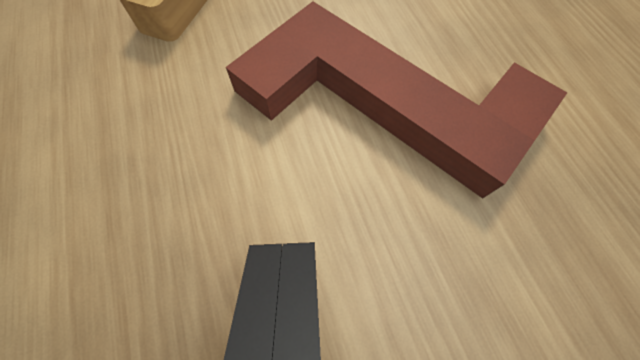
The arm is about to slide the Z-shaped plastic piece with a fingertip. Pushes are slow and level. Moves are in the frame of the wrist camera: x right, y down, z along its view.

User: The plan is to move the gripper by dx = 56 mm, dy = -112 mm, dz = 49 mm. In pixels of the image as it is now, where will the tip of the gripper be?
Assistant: (401, 18)

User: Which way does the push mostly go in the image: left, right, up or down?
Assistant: up

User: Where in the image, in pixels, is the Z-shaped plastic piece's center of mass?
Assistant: (391, 91)

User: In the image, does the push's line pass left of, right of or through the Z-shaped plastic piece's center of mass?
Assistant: Left of it

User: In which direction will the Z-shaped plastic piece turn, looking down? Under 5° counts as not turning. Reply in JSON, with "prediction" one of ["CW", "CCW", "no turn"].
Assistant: {"prediction": "CW"}
